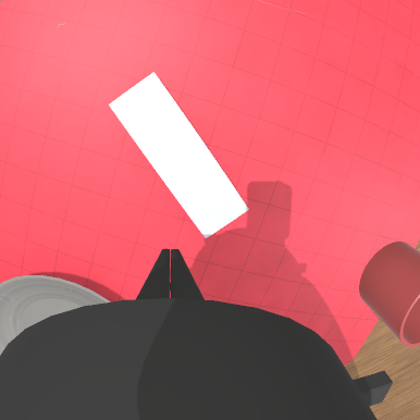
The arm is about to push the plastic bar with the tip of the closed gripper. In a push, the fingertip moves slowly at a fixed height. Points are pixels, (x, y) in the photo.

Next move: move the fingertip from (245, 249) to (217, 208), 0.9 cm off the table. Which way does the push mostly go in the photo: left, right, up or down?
up

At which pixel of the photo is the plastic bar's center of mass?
(180, 157)

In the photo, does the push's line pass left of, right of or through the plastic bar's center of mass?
Through it

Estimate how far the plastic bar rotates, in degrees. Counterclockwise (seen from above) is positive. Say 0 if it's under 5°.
0
